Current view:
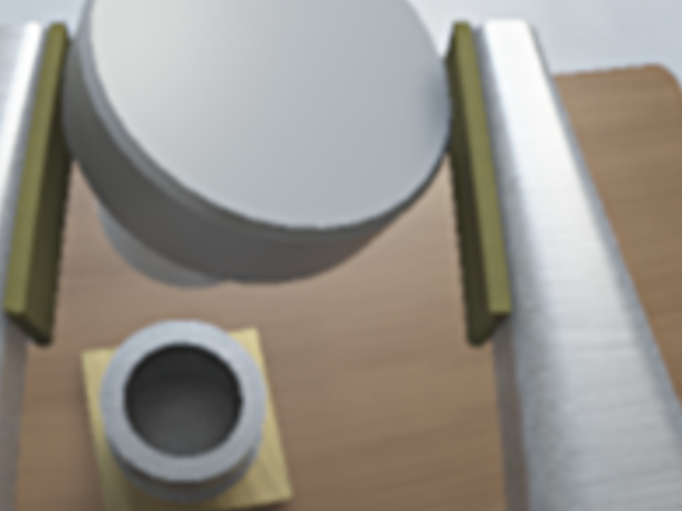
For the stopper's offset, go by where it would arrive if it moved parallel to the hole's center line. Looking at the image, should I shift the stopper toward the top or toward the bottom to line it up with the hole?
Shift it toward the bottom of the image.
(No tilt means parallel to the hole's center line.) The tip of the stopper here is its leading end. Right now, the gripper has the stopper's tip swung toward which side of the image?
Left
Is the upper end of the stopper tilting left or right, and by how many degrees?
Right, 15 degrees
